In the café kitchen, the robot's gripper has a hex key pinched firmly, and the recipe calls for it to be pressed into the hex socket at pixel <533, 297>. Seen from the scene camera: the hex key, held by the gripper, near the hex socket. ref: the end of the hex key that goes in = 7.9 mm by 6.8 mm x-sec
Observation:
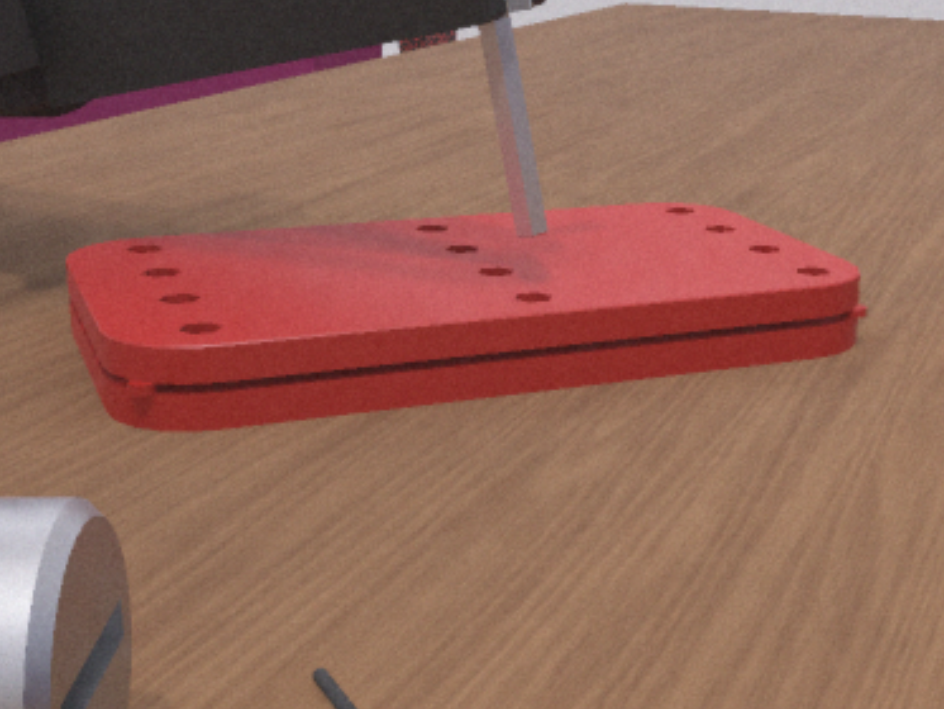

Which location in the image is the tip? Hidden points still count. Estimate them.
(532, 233)
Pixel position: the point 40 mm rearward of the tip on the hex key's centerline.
(499, 50)
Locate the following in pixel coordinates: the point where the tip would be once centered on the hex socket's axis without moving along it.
(533, 244)
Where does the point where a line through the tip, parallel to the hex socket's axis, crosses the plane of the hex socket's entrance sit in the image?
(532, 284)
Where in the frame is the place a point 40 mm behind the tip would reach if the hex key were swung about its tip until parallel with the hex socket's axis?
(531, 47)
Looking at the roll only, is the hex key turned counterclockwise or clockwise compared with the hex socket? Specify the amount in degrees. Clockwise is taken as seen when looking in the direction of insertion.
Can't tell exactly from this view: somewhere between 16° clockwise and 17° counterclockwise. A closer look or another angle would help.
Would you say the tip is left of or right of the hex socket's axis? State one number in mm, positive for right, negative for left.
0
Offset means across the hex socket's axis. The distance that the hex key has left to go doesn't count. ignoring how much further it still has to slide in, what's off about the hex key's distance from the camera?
it's too far
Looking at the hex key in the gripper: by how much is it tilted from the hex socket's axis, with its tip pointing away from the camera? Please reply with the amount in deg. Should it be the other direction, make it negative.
3
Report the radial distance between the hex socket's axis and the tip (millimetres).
11 mm
